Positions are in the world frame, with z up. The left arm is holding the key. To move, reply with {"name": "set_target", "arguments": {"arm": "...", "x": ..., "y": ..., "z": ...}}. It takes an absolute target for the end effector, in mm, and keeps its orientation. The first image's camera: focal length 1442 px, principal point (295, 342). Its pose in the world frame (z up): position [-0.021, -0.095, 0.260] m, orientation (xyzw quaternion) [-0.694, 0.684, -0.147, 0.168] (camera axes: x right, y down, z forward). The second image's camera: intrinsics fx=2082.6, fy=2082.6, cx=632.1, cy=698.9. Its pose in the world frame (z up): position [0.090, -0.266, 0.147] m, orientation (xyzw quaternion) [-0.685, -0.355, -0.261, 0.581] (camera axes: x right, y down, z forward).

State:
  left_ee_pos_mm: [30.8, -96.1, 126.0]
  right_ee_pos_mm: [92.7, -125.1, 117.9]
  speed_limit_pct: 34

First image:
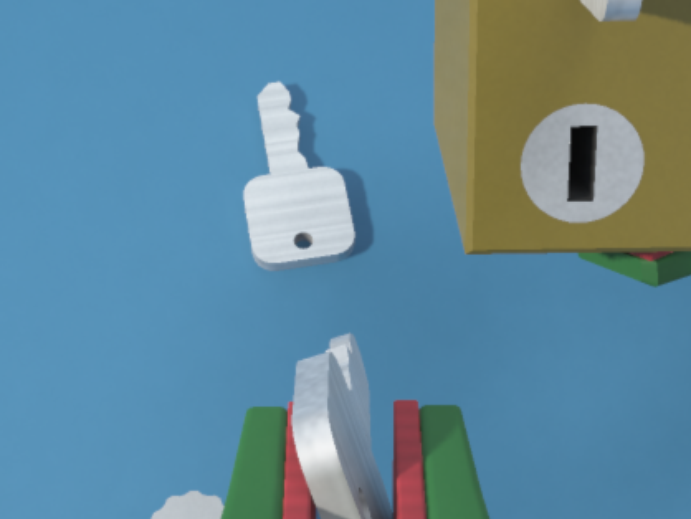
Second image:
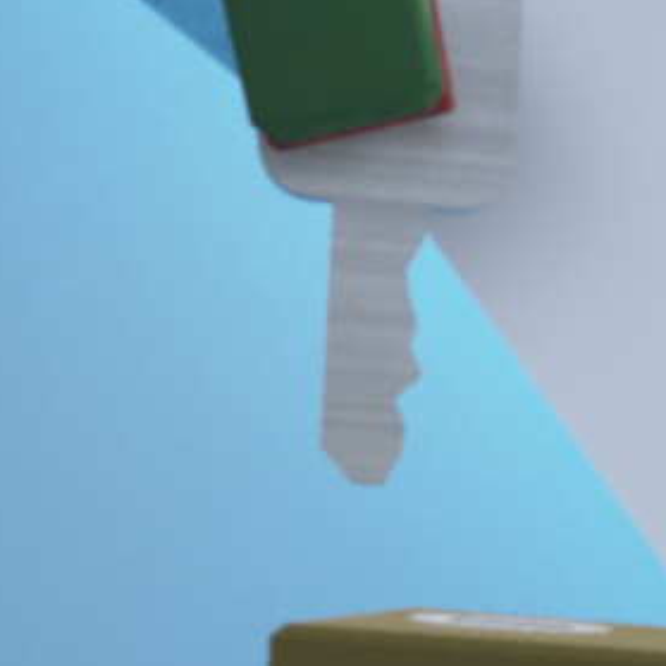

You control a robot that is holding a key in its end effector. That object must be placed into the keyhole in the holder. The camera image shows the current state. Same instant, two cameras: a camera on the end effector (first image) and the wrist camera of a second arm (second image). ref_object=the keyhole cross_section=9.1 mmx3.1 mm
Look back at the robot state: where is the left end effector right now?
[30.8, -96.1, 126.0]
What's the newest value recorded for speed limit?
34%
